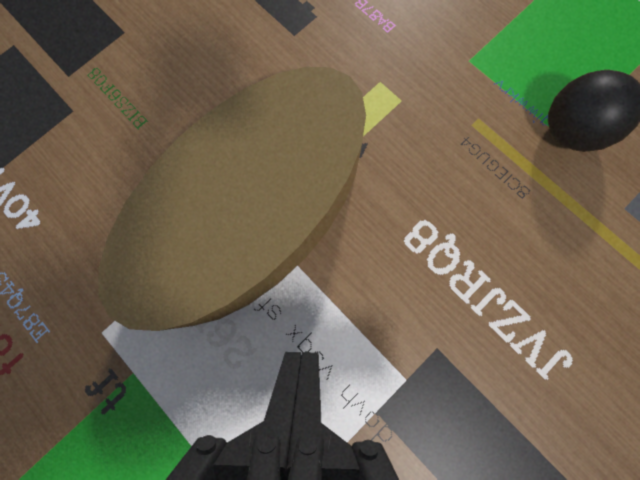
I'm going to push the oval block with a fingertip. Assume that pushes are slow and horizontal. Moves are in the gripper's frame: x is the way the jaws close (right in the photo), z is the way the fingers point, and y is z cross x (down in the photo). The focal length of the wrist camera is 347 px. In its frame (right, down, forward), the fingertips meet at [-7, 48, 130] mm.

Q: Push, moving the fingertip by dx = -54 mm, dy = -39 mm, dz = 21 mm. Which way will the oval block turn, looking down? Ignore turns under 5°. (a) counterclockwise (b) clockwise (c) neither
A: b

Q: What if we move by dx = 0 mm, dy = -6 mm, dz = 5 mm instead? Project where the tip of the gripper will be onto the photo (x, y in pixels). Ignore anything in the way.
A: [302, 348]

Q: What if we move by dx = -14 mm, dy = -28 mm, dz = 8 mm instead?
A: [264, 290]
